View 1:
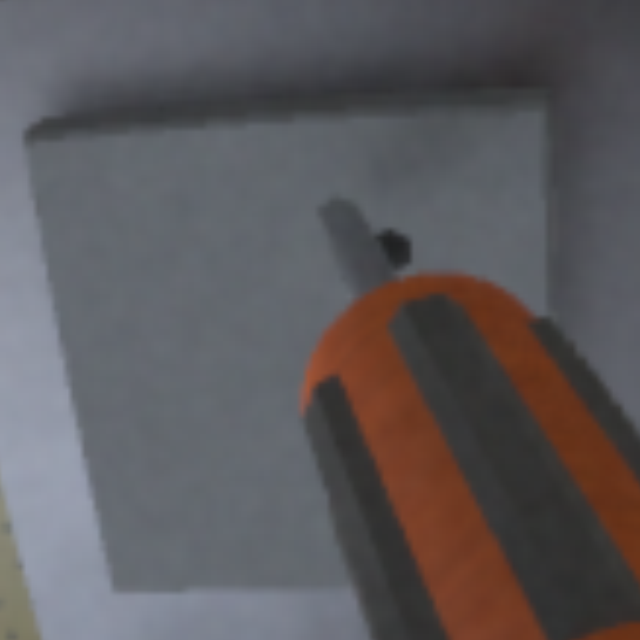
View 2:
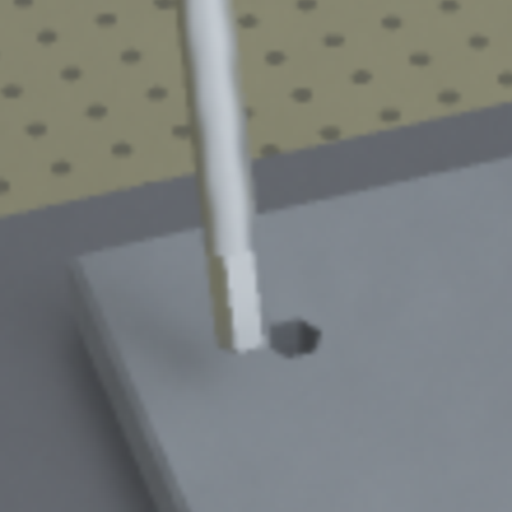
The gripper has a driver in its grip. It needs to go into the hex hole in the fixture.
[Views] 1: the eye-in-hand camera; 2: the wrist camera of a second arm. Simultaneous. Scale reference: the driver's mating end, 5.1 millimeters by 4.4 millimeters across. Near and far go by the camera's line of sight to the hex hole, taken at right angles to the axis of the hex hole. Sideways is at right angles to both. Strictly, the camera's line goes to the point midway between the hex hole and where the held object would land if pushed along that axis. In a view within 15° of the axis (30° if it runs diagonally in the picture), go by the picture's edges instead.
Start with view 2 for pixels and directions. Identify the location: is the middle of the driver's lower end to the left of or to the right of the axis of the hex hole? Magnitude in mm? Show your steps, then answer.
Tip at (243, 343), hex hole at (293, 338)
Gap along the axis ≈ 5.5 mm
Pushed straight in, it lands at (243, 386)
Its miss has a component of 49.9 px left
Scale that way ≈ 10.69 px/mm
Offset = 49.9 / 10.69 = 4.7 mm
Answer: 4.7 mm left
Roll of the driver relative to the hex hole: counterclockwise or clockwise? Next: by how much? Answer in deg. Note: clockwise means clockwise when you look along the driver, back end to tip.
Can't tell exactly from this view: probably between 26° clockwise and 4° counterclockwise. I'd look again from closer, or from another side.
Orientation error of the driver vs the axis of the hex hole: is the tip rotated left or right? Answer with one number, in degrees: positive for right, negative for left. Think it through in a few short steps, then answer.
Tip at (243, 343)
20 mm back along its center line: (220, 141)
If it were straight, that would be at (241, 176)
The difference has a component of 21.5 px left
At about 11.3 px/mm, that's 21.5 / 11.3 = 1.9 mm
Its back end leans asin(1.9 / 20) = 5° that way, so its tip points right
Answer: 5
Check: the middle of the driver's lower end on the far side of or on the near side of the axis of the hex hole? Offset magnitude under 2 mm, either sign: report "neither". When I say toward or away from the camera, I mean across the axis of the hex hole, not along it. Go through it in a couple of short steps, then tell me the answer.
View 2: tip at (243, 343), hex hole at (293, 338)
View 1: tip at (337, 216), hex hole at (389, 251)
Let g be the gap along the axis, d the offset away from view 2's camera, and s the offset to the right in view 2
s ≈ -4.7 mm
In view 2 it looks -0.5 mm out along the axis: 0.73 g + 0.68 d + 0.01 s = -0.5
In view 1 it looks -6.6 mm across the axis (right is positive): 1.0 d + 0.04 s = -6.6
Solving: g = 5.4 mm, d = -6.4 mm
Answer: near side
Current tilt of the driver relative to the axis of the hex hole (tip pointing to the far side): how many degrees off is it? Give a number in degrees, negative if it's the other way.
-17
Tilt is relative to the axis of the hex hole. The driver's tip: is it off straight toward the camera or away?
Toward, by 17°.
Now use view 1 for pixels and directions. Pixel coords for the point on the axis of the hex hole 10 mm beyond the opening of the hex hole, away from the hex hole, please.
(378, 285)
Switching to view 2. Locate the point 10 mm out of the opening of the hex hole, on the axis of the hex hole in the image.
(293, 258)
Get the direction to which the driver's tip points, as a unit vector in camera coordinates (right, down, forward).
[0.12, 0.86, 0.50]
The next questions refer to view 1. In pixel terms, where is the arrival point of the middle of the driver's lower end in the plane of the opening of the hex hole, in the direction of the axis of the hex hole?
(344, 200)
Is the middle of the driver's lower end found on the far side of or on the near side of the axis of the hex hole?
near side
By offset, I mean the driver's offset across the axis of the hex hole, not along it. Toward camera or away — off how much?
4.1 mm toward the camera.
